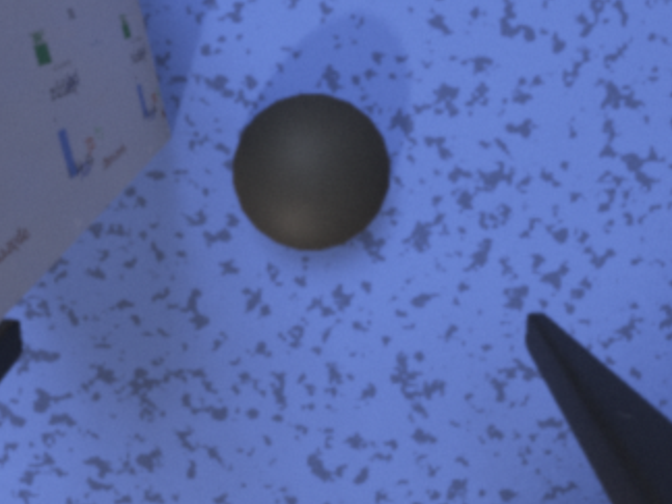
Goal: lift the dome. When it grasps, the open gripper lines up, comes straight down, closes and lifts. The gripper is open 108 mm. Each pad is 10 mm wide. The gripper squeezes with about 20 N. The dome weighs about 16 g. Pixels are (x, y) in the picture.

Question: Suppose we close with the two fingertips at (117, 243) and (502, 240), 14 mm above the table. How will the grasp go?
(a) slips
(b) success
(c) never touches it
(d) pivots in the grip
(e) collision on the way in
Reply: a
